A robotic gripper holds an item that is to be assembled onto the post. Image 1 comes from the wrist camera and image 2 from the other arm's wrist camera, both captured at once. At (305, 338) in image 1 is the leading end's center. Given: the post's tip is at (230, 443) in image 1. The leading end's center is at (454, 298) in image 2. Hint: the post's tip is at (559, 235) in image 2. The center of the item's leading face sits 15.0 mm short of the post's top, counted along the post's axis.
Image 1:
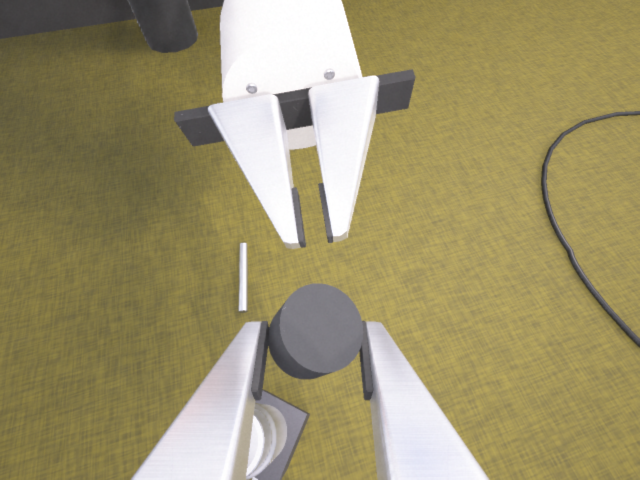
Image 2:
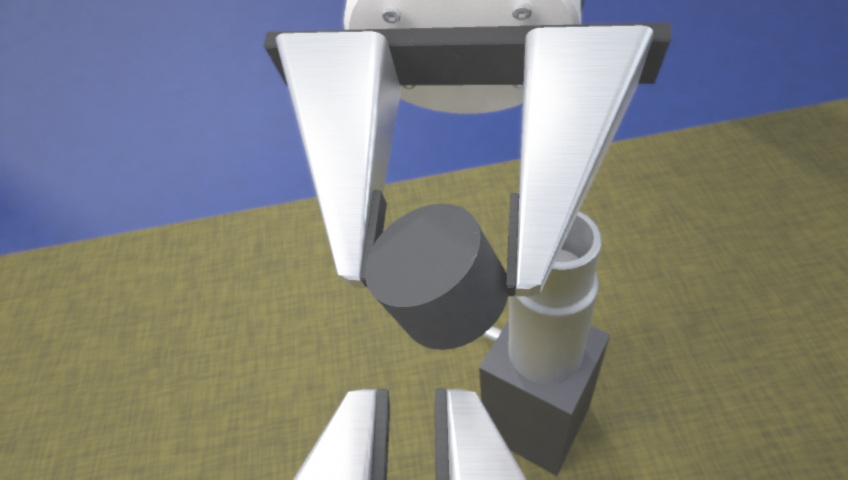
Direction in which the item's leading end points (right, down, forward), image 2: [0.43, 0.60, 0.68]
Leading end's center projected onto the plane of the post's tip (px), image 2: (457, 329)
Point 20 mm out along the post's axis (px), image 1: (214, 449)

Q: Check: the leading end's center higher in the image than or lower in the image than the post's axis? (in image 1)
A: Higher

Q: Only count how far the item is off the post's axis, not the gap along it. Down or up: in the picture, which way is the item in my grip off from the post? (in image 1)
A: up
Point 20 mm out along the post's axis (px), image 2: (564, 188)

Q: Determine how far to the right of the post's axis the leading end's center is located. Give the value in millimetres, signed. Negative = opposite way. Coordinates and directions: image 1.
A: 27.2

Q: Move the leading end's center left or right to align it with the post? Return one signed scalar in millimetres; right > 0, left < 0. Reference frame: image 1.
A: -27.2
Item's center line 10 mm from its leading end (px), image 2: (437, 275)
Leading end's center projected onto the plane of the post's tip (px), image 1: (306, 345)

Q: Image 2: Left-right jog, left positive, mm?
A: -27.8 mm

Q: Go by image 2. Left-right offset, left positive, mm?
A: 27.8 mm
